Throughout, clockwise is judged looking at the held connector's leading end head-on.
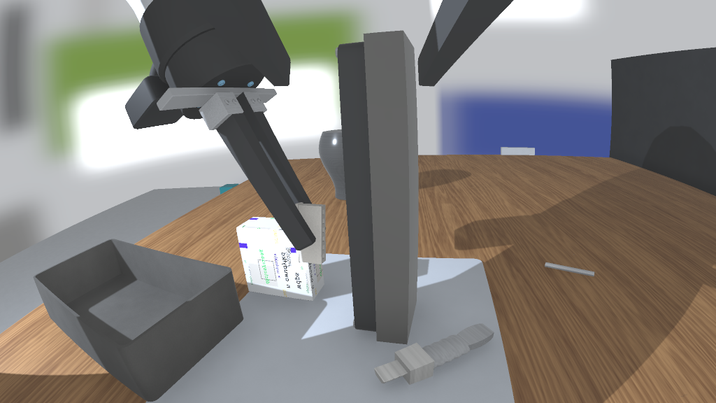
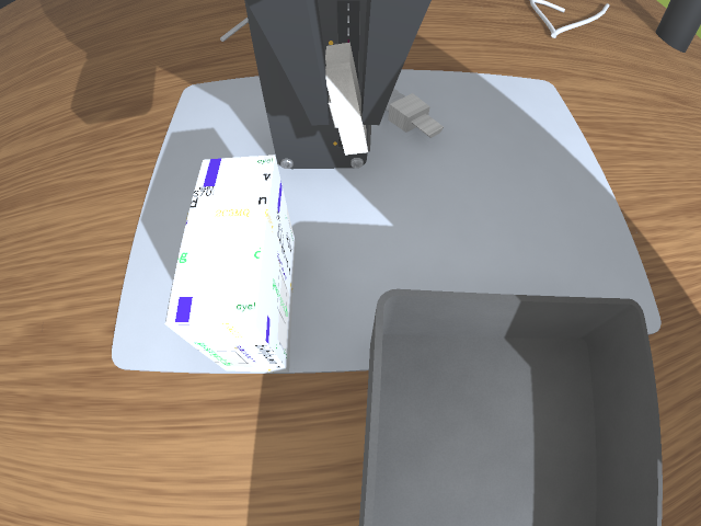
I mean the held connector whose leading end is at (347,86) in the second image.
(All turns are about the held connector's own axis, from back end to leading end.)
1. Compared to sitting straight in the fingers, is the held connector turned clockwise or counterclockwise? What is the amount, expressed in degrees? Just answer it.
10° clockwise
